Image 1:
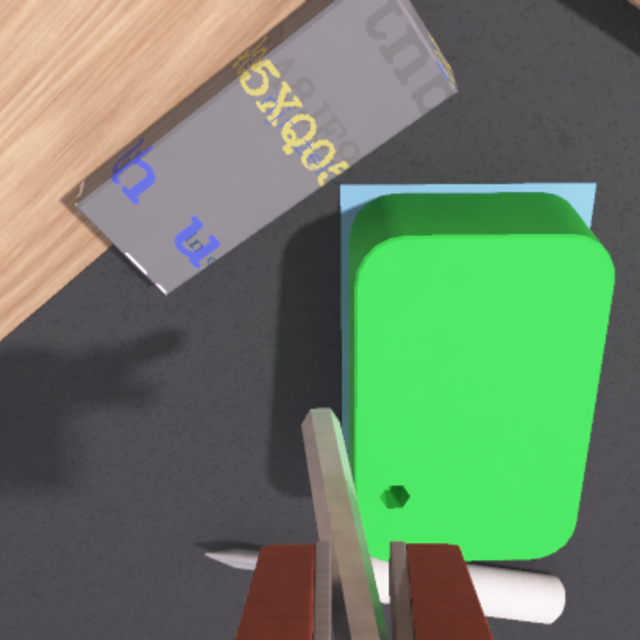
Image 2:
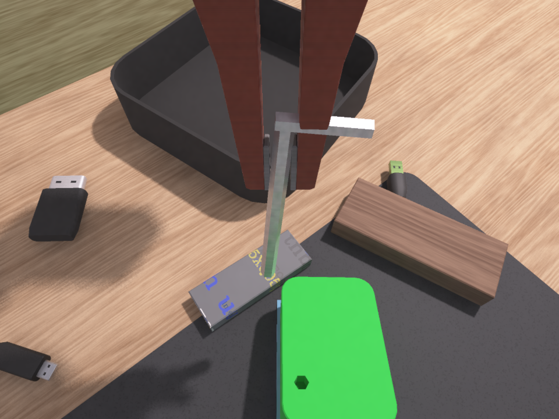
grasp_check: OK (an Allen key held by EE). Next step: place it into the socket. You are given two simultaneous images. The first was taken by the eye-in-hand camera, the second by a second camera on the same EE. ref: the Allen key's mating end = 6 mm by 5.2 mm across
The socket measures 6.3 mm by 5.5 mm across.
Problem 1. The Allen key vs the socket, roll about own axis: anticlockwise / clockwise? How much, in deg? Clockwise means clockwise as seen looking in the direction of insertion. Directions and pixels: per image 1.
0°
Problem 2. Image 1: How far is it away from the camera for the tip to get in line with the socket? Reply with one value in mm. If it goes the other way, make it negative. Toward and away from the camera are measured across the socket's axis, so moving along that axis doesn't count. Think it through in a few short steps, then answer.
Image 1: tip at (320, 422), socket at (395, 497)
Image 2: tip at (267, 272), socket at (301, 382)
Let g be the gap along the axis, d the offset away from image 1's camera, and s the offset to the right in image 1
s ≈ -11.8 mm
In image 1 it looks -13.2 mm out along the axis: 0.53 g + 0.84 d + 0.05 s = -13.2
In image 2 it looks 37.4 mm out along the axis: 0.34 g - 0.89 d + 0.3 s = 37.4
Solving: g = 30.6 mm, d = -34.3 mm
Answer: 34.3
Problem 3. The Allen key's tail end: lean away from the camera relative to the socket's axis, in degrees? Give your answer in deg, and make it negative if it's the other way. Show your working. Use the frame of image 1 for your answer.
If it were straight, the Allen key would be seen about 28° from end-on
It's seen about 26° from end-on
Its tail end leans 28 - 26 = 2° nearer to the camera, so its tip points further from the camera
Answer: -2
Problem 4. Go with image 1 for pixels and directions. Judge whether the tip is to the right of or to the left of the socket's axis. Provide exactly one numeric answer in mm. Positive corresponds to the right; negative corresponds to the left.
-11.8
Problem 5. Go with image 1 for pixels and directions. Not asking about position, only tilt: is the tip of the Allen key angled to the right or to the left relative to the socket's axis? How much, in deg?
4° left
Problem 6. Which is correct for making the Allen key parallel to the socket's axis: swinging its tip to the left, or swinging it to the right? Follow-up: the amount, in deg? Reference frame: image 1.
4° right
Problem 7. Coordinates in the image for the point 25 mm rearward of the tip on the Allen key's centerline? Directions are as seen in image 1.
(335, 502)
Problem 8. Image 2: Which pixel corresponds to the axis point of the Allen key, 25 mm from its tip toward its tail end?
(272, 232)
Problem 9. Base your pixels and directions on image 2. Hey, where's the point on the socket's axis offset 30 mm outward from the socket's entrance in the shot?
(307, 351)
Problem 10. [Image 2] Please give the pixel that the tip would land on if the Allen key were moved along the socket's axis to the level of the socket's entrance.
(267, 309)
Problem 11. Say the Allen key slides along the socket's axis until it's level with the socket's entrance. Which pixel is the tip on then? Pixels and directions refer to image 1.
(317, 343)
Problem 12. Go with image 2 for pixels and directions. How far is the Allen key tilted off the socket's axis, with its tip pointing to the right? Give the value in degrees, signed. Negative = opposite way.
-4
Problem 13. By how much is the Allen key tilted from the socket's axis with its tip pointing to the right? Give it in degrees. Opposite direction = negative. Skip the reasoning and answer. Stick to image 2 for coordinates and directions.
-4
